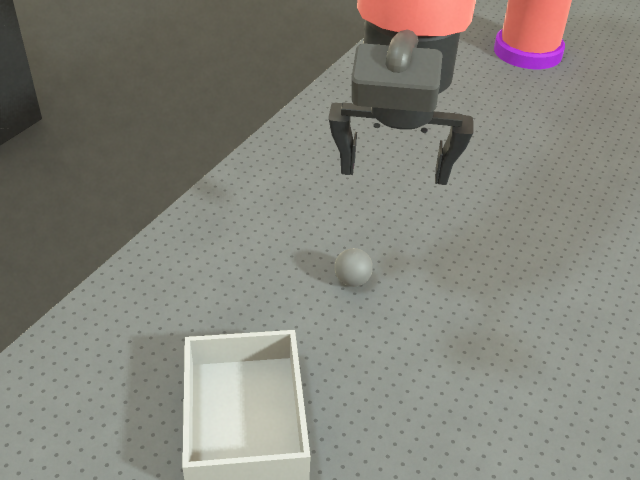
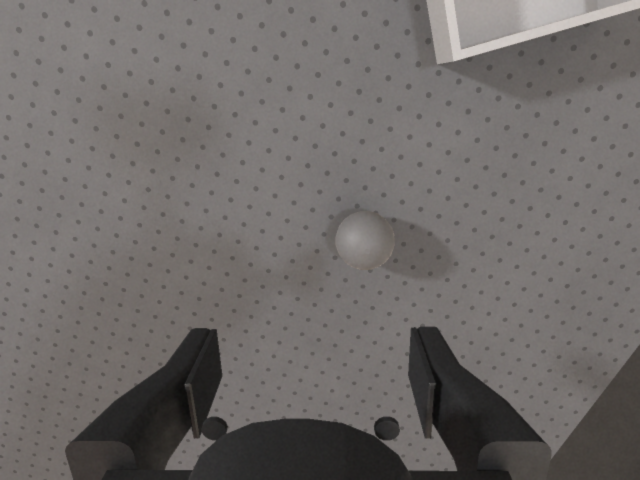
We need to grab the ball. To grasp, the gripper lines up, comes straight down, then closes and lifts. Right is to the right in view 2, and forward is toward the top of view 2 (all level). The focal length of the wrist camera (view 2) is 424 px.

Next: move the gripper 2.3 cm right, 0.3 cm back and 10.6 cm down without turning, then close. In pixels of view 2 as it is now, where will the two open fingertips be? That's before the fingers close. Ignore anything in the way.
[306, 247] and [418, 245]

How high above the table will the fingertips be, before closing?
2.0 cm

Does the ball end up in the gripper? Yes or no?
Yes

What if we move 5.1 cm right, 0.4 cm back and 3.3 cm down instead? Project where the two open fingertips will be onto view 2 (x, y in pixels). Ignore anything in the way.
[363, 314] and [520, 312]

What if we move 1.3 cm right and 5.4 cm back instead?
[266, 471] and [434, 472]

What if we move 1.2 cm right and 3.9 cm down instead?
[269, 298] and [421, 297]

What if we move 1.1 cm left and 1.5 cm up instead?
[172, 380] and [380, 379]

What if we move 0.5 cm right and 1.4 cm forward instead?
[232, 316] and [428, 315]

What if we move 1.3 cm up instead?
[209, 376] and [416, 375]

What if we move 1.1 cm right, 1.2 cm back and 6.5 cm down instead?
[276, 295] and [406, 293]
